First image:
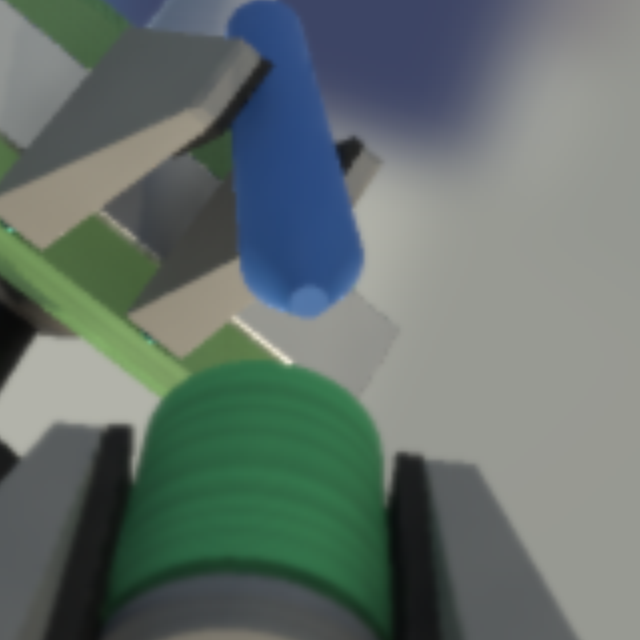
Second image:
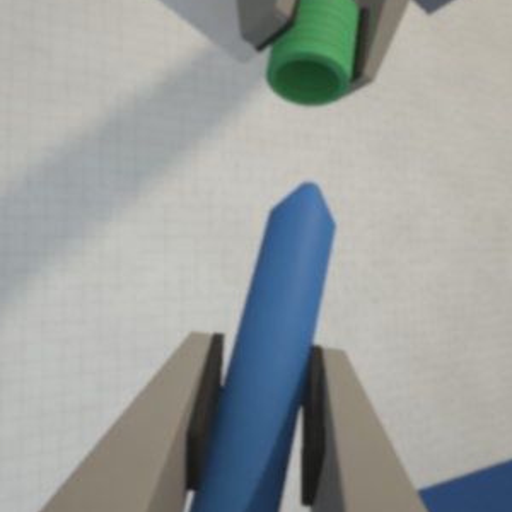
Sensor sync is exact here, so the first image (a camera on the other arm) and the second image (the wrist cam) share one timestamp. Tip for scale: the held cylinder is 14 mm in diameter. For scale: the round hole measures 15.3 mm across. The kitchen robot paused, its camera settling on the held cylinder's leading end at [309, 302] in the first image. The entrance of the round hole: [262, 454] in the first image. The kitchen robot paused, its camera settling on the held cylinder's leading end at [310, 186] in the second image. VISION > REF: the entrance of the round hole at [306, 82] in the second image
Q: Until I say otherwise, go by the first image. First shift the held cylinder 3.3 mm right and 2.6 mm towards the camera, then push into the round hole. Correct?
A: No. That move goes the wrong way. Tilt the held cylinder's back end 7 degrees right, pivoting on its tip. Shift the held cylinder 3.3 mm left and 2.6 mm towards the camera. Then guide it straight in.
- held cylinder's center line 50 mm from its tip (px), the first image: [277, 114]
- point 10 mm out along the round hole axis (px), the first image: [270, 377]
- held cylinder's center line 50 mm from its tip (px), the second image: [251, 439]
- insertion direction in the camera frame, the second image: [0.16, -0.93, 0.34]
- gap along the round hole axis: 26.1 mm
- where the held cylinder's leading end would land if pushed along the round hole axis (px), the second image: [324, 85]
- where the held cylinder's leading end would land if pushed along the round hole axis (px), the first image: [301, 481]
